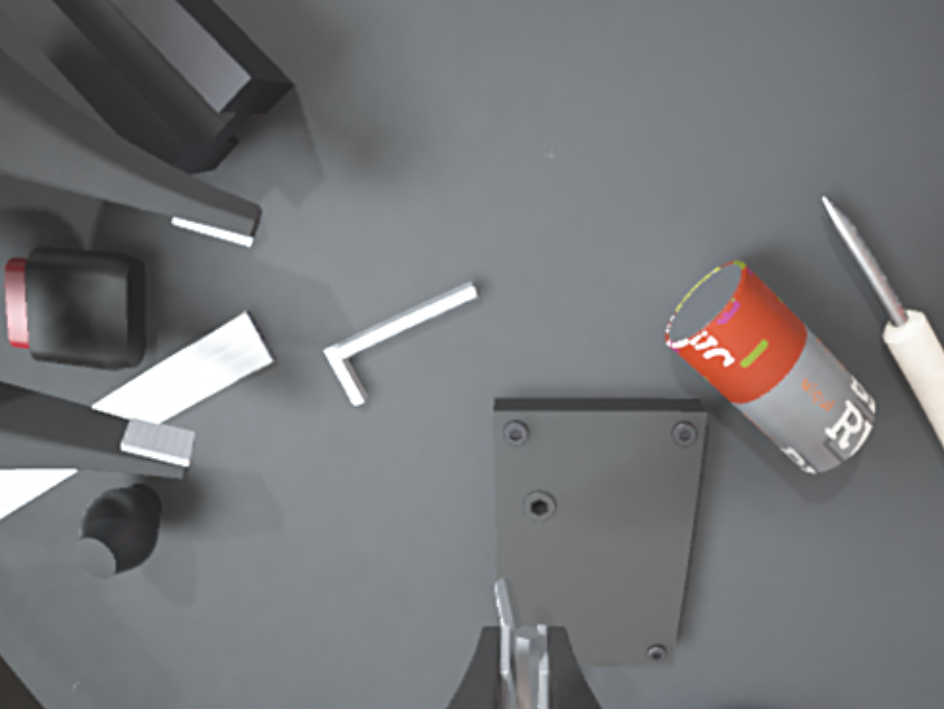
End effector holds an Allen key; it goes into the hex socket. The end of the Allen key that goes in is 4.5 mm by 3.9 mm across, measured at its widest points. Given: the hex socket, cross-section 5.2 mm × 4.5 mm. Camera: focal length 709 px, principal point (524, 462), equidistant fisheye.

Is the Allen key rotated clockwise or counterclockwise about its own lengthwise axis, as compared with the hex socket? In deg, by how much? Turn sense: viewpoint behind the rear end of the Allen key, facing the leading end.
Unclear from this view: probably between 6 degrees clockwise and 24 degrees counterclockwise. A closer look or another angle would help.

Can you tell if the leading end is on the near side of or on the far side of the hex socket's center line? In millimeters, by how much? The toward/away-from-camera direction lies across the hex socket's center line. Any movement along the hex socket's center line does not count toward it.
far side, 5.2 mm

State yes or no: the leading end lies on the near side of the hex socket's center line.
no

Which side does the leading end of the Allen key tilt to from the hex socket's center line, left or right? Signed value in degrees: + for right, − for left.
-8

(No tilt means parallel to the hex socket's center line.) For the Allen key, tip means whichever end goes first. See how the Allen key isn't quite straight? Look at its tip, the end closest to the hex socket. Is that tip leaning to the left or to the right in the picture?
Left

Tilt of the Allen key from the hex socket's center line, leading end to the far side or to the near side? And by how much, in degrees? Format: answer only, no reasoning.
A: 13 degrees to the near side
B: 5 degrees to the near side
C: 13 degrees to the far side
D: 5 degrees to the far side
D

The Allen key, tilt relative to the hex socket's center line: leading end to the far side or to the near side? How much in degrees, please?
far side, 5 degrees

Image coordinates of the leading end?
(503, 585)

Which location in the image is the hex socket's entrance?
(539, 507)

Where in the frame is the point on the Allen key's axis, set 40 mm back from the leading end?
(528, 696)

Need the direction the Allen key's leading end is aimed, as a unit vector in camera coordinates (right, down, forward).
[-0.14, -0.36, 0.92]

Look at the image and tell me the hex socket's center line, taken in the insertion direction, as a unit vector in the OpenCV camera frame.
[0.00, -0.44, 0.90]

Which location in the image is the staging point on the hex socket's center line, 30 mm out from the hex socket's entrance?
(541, 575)

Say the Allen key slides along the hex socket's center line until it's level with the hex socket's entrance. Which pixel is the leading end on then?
(506, 524)

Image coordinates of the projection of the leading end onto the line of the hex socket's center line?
(541, 566)

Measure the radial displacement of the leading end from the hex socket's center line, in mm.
10.0 mm
